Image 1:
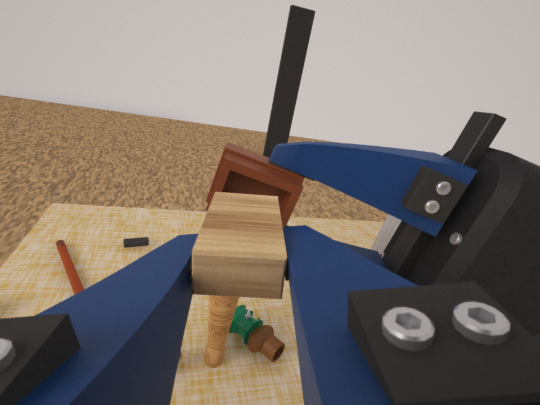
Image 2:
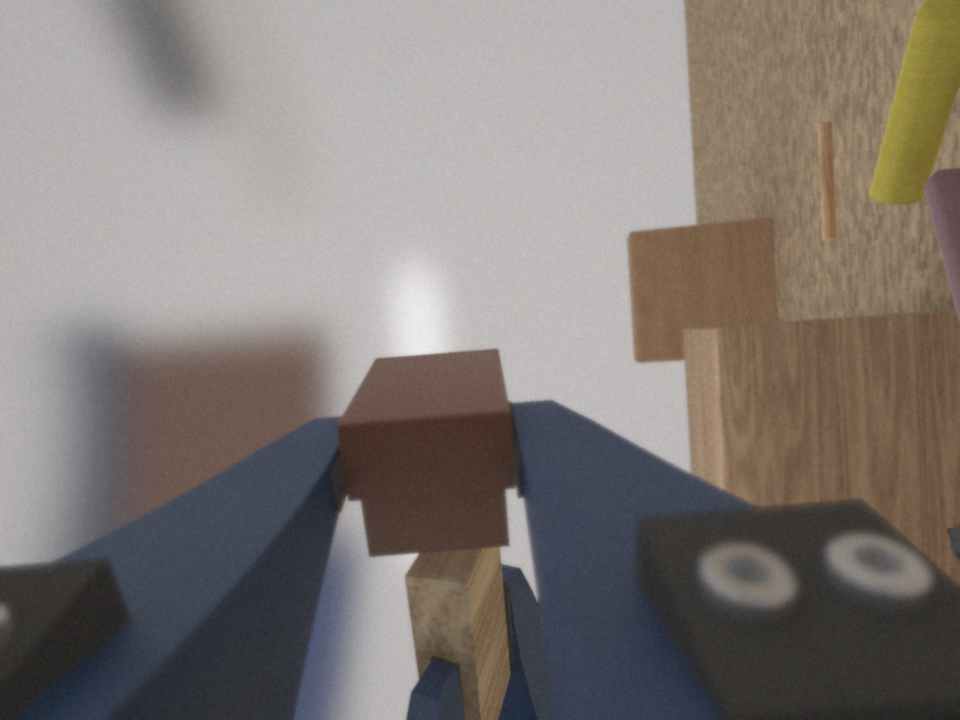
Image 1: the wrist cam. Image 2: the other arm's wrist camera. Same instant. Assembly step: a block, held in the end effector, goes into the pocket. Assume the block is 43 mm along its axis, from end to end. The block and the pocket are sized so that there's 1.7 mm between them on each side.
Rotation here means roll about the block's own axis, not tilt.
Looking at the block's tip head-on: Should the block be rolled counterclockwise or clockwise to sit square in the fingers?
Clockwise

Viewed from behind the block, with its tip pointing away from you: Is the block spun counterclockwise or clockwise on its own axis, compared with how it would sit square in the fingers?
Clockwise

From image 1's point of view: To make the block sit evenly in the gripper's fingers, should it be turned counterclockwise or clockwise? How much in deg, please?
Counterclockwise, 9.4°
